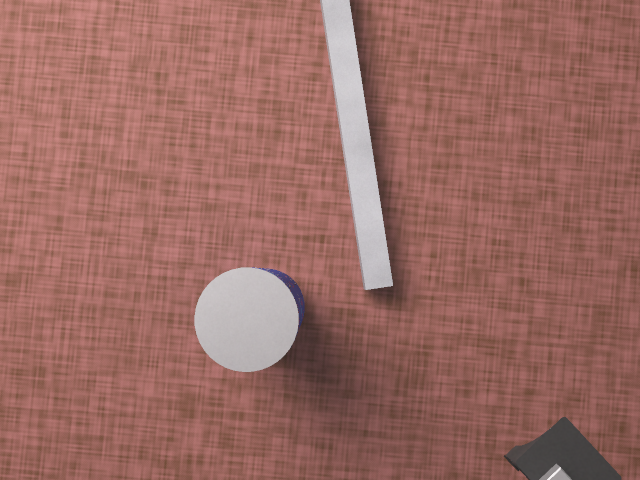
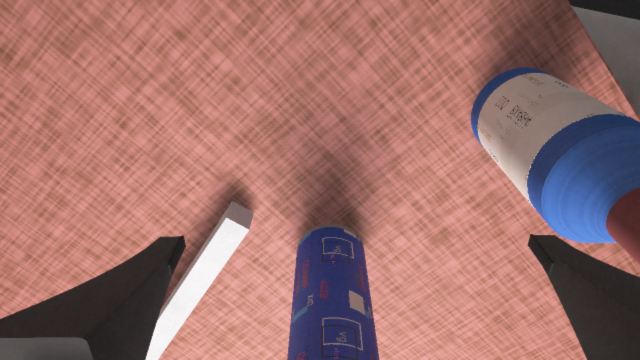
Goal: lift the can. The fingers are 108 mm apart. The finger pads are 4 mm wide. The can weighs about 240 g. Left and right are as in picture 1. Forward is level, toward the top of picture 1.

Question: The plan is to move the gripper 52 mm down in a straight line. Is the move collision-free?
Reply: Yes.
